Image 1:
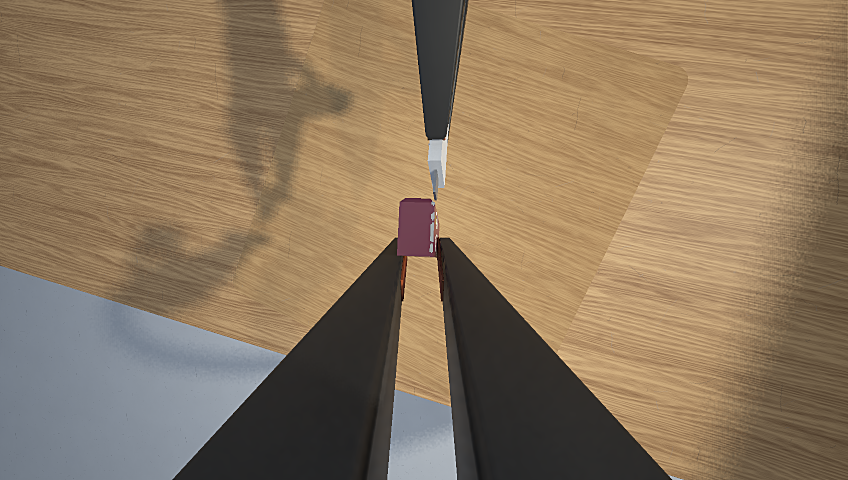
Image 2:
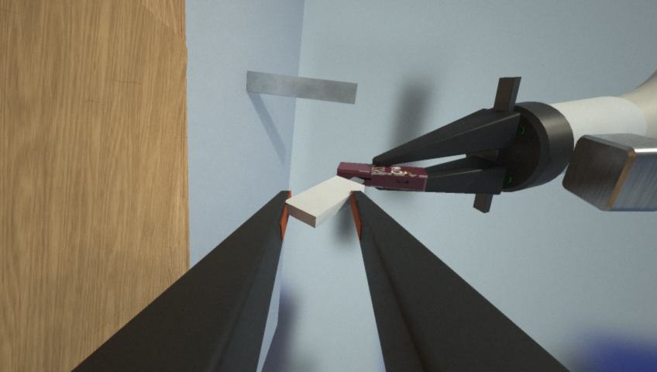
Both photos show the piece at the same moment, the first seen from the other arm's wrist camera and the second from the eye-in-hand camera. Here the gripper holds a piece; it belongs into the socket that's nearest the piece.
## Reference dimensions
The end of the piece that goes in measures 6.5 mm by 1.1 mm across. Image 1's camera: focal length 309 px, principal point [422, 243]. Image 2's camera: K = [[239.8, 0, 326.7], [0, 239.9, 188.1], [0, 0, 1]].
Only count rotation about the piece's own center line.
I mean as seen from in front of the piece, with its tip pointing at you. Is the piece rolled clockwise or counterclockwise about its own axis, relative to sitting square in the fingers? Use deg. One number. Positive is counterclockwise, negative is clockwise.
6
